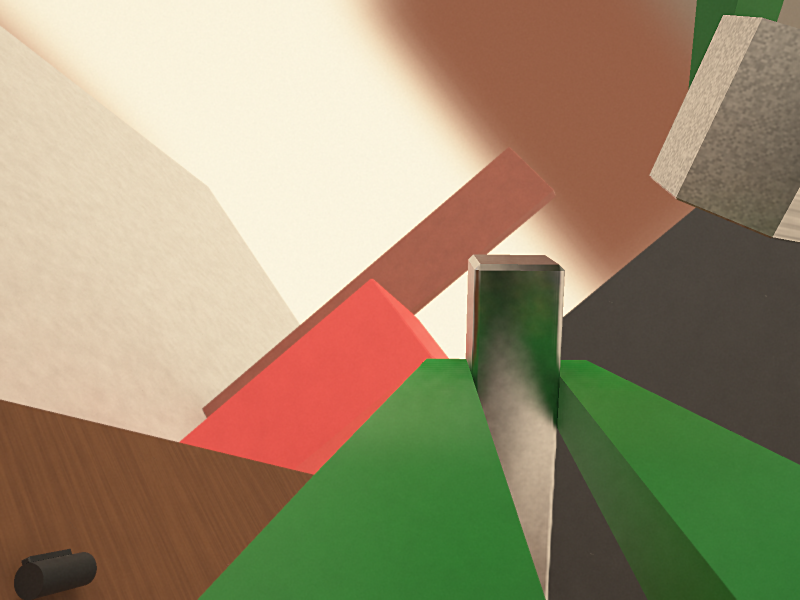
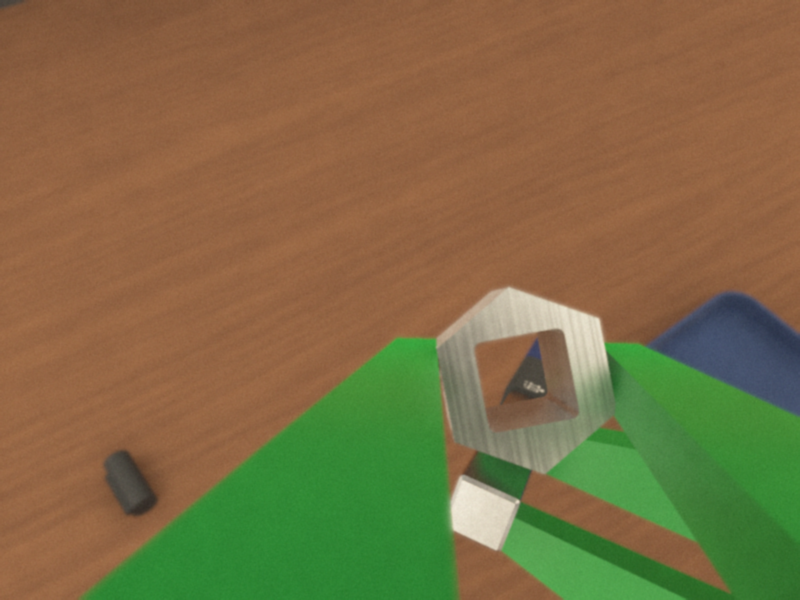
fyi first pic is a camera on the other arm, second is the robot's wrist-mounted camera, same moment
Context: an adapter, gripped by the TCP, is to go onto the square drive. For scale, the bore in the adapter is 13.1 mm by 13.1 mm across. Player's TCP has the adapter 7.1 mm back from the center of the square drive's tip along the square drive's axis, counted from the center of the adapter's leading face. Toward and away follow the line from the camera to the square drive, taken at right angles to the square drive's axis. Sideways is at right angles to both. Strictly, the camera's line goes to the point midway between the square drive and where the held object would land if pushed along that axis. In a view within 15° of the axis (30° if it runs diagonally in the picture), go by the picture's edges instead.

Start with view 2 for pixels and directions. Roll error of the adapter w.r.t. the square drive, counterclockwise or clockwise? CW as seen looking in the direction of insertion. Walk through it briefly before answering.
Across its leading end, its midline runs from x=491, y=295 to x=518, y=437
Matched to the square drive, that would run from x=529, y=298 to x=481, y=434
So it's rolled about 31° counterclockwise
Answer: counterclockwise
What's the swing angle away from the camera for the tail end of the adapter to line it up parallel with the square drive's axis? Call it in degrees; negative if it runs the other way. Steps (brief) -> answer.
Leading end at x=505, y=366
20 mm back along its center line: x=521, y=377
If it were straight, that would be at x=480, y=403
The difference has a component of 39.6 px closer to the camera
At about 6.16 px/mm, that's 39.6 / 6.16 = 6.4 mm
Its tail end leans asin(6.4 / 20) = 19° that way, so its leading end points farther from the camera
Answer: 19
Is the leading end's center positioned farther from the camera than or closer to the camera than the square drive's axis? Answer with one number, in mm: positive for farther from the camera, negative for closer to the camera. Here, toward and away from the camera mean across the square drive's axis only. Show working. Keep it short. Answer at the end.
View 2: leading end at x=505, y=366, square drive at x=479, y=515
View 1: leading end at x=732, y=211, square drive at x=514, y=259
Let g be the gap along the axis, d the offset away from view 2's camera, and s the offset to the right in view 2
s ≈ -8.9 mm
In view 2 it looks -24.9 mm out along the axis: 0.51 g + 0.86 d + 0.05 s = -24.9
In view 1 it looks 8.2 mm out along the axis: 0.99 g - 0.12 s = 8.2
Solving: g = 7.2 mm, d = -32.7 mm
Answer: -32.7
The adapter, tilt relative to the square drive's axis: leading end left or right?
left
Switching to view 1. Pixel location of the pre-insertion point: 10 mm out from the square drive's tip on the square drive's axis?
x=516, y=190
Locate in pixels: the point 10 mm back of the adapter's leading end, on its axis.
x=765, y=148
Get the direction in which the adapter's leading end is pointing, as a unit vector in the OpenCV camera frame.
[-0.30, 0.88, 0.38]
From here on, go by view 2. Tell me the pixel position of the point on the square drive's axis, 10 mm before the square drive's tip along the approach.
x=467, y=540
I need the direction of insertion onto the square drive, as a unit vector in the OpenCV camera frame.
[0.33, -0.19, 0.93]
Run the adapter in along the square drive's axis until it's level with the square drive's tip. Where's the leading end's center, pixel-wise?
x=512, y=355
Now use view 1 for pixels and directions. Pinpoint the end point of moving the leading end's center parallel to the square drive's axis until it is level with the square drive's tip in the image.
x=728, y=257
